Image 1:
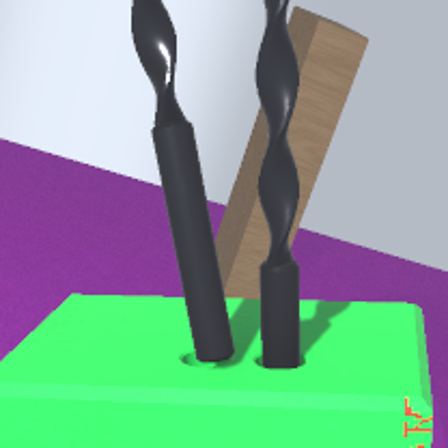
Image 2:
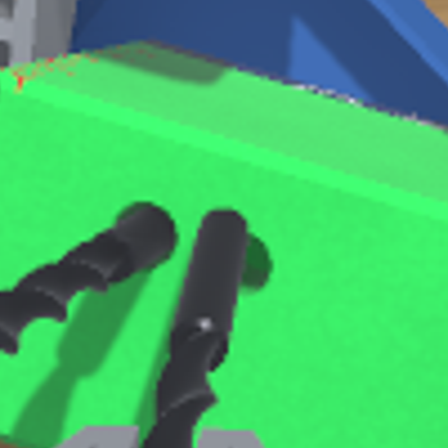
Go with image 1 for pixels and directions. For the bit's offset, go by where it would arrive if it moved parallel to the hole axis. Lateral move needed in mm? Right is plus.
-1.0 mm
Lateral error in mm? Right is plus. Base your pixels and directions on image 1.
1.0 mm
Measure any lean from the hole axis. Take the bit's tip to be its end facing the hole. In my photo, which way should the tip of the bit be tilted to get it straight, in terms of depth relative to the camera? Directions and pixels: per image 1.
Away from the camera
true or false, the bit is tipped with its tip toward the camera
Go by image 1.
true
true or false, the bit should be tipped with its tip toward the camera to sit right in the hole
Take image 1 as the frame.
false
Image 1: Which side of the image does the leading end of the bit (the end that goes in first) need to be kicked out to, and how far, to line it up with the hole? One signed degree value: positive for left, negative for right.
8°
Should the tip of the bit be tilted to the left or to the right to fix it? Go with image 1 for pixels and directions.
The tip should be tilted to the left.
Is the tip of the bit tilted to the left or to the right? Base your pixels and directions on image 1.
The tip is tilted to the right.
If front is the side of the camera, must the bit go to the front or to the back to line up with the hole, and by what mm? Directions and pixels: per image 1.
To the back, 2.9 mm.
